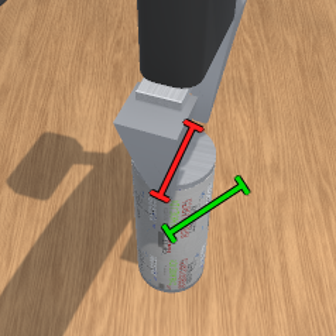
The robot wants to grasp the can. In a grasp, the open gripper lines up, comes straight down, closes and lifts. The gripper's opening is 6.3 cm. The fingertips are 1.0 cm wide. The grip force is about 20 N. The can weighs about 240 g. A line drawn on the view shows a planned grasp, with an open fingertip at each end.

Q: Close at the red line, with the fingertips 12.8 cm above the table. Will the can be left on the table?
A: No.
